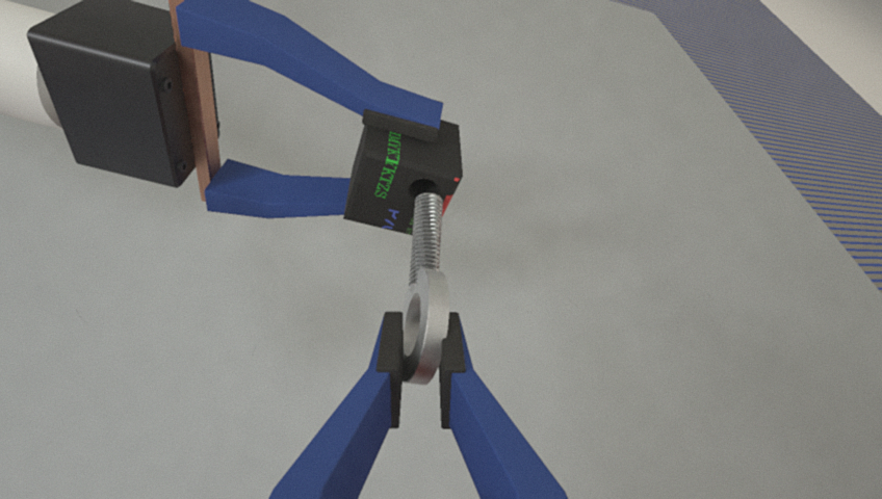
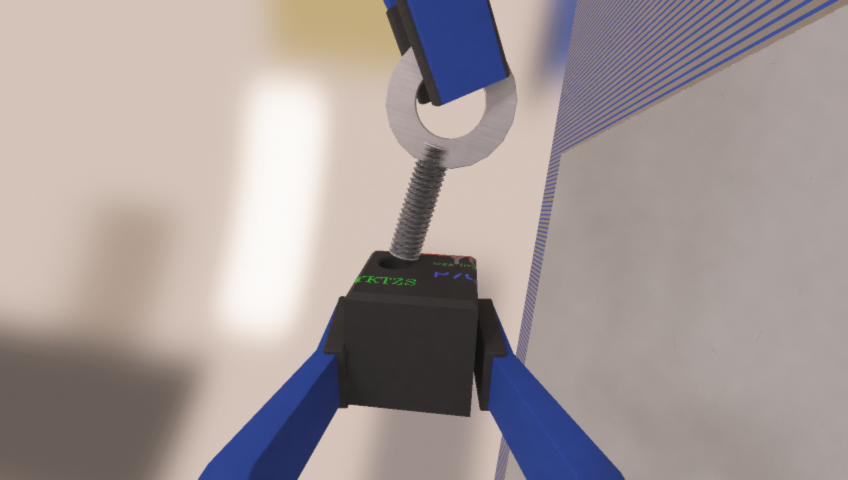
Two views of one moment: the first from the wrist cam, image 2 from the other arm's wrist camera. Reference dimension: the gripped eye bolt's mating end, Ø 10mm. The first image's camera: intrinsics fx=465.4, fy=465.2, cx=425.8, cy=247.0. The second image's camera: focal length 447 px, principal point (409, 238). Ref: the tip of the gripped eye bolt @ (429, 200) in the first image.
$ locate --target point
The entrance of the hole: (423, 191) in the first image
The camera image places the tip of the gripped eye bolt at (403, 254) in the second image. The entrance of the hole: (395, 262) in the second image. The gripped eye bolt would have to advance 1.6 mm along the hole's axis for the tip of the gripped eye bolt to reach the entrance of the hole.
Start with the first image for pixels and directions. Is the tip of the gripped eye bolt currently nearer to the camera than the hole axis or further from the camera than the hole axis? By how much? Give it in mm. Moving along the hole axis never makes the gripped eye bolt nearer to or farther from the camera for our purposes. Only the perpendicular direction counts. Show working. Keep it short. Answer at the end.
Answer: The first image: leading end at (429, 200), hole at (423, 191)
The second image: leading end at (403, 254), hole at (395, 262)
Let g be the gap along the axis, d the offset away from the first image's camera, and s the offset to the right in the first image
s ≈ 2.0 mm
In the first image it looks 3.2 mm out along the axis: 0.65 g + 0.76 d - 0.01 s = 3.2
In the second image it looks 2.4 mm out along the axis: 0.93 g + 0.06 d + 0.36 s = 2.4
Solving: g = 1.6 mm, d = 2.8 mm
Final answer: Further, 2.8 mm
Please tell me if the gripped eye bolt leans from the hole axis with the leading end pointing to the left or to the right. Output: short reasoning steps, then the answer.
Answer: Leading end at (429, 200)
50 mm back along its center line: (420, 336)
If it were straight, that would be at (429, 317)
The difference has a component of 8.8 px to the left
At about 3.38 px/mm, that's 8.8 / 3.38 = 2.6 mm
Its tail end leans asin(2.6 / 50) = 3° that way, so its leading end points to the right
Final answer: Right
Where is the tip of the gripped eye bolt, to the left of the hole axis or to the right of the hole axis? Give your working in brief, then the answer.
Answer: Leading end at (429, 200), hole at (423, 191)
Gap along the axis ≈ 1.6 mm
Pushed straight in, it lands at (429, 197)
Its miss has a component of 5.5 px to the right
Scale that way ≈ 2.8 px/mm
Offset = 5.5 / 2.8 = 2.0 mm
Final answer: Right
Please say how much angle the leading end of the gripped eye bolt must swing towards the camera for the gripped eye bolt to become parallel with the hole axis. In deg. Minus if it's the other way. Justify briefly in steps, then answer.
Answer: If it were straight, the gripped eye bolt would be seen about 42° from end-on
It's seen about 56° from end-on
Its tail end leans 56 - 42 = 14° further from the camera, so its leading end points nearer to the camera
Final answer: -14
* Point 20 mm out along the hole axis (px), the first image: (423, 231)
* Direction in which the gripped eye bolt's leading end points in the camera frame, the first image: [0.06, -0.88, 0.47]
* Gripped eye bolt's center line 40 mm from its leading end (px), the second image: (443, 126)
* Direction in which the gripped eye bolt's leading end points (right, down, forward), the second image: [-0.28, 0.91, 0.30]
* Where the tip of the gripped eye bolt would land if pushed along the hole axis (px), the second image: (403, 259)
